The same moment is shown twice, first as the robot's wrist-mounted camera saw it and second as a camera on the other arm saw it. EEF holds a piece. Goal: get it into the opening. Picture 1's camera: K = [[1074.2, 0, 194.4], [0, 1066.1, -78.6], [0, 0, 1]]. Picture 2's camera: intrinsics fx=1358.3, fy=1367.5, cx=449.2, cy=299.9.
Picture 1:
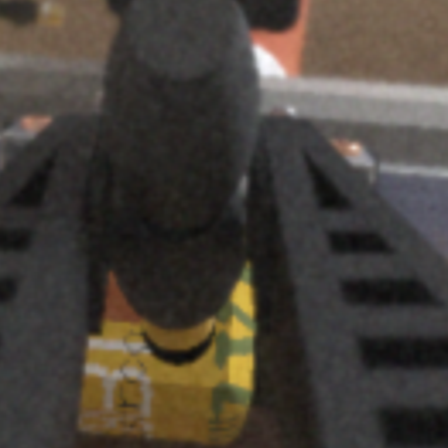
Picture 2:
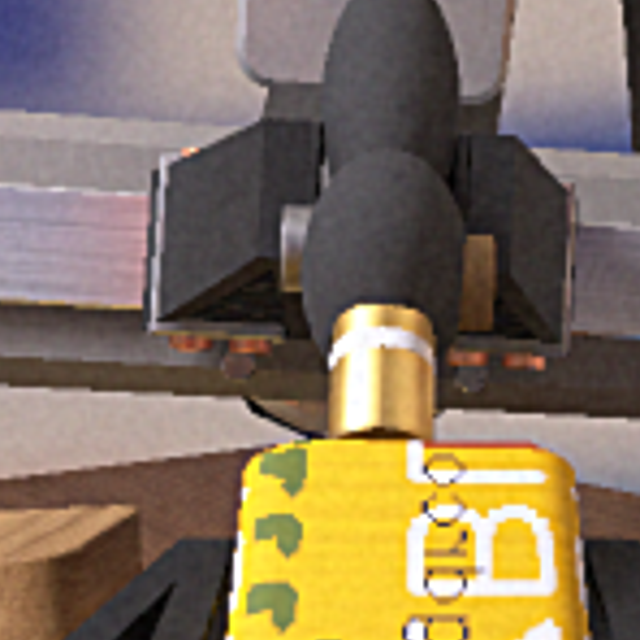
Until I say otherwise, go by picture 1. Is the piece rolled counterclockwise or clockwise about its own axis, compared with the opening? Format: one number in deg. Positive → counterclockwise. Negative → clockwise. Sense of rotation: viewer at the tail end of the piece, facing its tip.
1
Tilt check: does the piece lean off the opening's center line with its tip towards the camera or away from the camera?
towards
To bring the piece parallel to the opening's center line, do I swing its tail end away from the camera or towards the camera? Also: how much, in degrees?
towards, 5 deg
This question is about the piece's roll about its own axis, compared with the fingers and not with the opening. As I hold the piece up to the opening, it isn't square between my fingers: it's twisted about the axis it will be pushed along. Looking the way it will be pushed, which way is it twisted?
Clockwise
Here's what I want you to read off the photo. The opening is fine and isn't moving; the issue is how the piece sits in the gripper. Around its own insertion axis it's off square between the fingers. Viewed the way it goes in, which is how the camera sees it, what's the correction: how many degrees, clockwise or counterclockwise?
3 degrees counterclockwise
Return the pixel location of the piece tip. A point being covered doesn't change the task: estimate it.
[179, 294]
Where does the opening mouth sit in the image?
[180, 307]
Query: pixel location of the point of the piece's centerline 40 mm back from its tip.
[181, 86]
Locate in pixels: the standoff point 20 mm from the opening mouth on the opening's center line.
[181, 244]
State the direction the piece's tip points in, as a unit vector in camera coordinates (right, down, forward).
[-0.02, 0.66, 0.75]
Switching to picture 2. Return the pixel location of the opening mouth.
[376, 522]
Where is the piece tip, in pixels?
[379, 469]
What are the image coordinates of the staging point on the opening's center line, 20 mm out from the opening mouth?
[382, 306]
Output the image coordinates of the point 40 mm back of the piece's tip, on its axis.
[391, 74]
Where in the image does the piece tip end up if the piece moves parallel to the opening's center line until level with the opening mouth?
[378, 522]
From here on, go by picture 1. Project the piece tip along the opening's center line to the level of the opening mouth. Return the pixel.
[179, 307]
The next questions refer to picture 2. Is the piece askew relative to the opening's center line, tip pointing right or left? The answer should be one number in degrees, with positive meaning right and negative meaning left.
0
